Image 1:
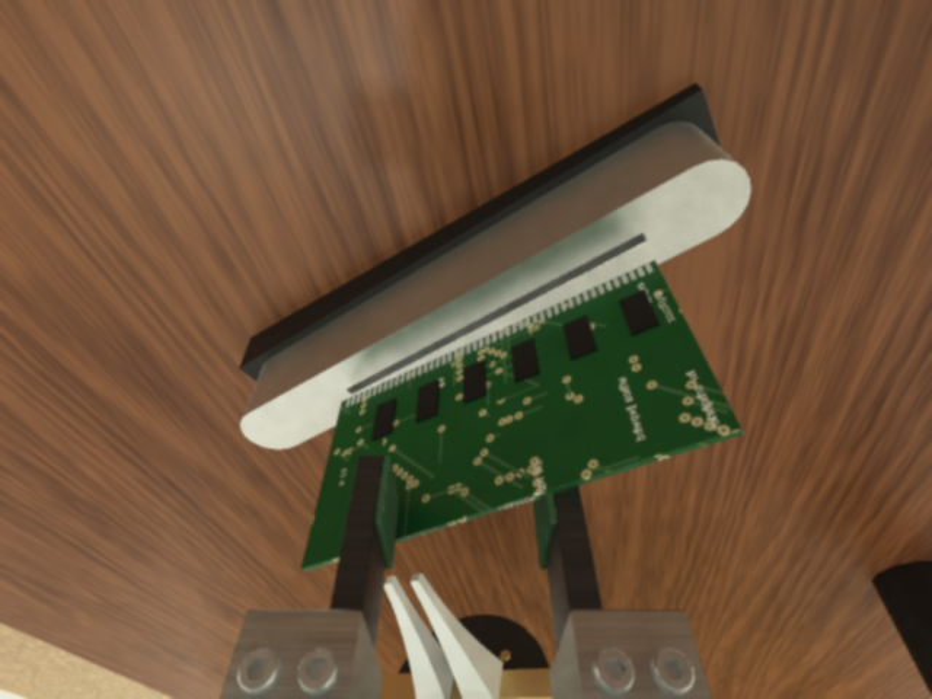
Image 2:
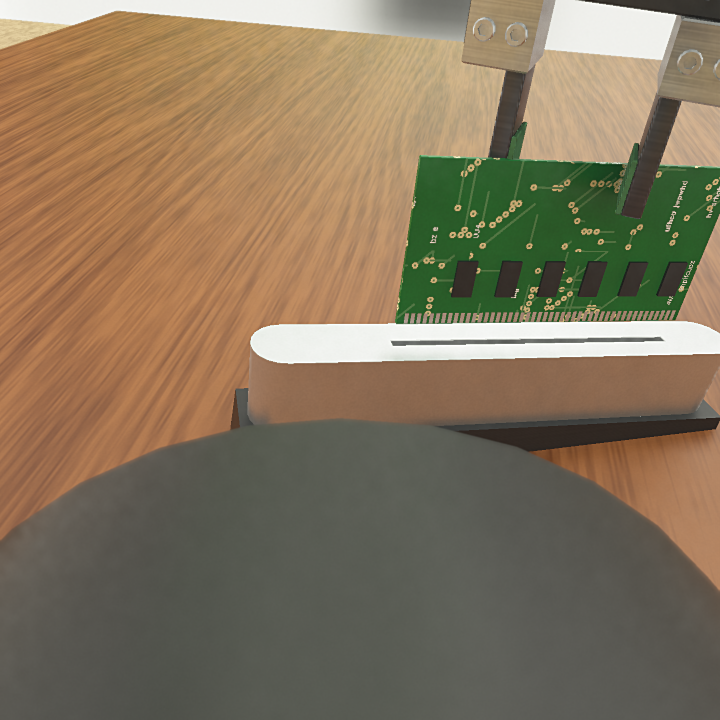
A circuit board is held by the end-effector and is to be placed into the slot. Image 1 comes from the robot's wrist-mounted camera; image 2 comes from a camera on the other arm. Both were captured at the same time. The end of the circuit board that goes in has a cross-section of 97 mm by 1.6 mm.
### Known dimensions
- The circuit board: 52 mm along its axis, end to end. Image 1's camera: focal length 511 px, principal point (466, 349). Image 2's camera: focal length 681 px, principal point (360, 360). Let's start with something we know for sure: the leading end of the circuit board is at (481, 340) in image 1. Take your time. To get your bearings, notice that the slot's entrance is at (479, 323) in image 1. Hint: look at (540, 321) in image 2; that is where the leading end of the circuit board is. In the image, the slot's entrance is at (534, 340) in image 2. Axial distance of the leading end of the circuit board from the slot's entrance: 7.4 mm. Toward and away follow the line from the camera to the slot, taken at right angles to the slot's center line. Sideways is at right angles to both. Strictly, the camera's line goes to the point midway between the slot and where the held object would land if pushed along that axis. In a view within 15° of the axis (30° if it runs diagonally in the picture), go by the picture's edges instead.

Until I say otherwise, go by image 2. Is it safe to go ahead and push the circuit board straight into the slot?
No. Turn the circuit board 2.1 degrees counterclockwise, as seen from its tail end. Then slide it straight in.
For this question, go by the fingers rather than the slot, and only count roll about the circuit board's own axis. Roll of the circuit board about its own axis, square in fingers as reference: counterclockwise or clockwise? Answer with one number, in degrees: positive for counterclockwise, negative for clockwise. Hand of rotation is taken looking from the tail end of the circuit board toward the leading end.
31.0
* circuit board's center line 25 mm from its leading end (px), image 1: (483, 409)
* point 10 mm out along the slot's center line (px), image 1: (481, 346)
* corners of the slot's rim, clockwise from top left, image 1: (349, 388), (637, 236), (641, 244), (355, 393)
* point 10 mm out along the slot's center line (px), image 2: (543, 314)
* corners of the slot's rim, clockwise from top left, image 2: (395, 340), (657, 336), (661, 341), (397, 345)
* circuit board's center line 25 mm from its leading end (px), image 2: (561, 250)
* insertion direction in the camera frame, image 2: [-0.13, 0.82, 0.56]
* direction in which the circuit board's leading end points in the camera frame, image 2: [-0.10, 0.82, 0.56]
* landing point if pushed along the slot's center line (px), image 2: (534, 340)
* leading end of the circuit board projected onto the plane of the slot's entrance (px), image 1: (479, 323)
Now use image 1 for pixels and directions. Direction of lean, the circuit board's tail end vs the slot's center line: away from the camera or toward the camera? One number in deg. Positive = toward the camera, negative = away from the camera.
-0.1
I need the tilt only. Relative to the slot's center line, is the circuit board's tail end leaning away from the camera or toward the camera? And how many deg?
0.1 degrees away
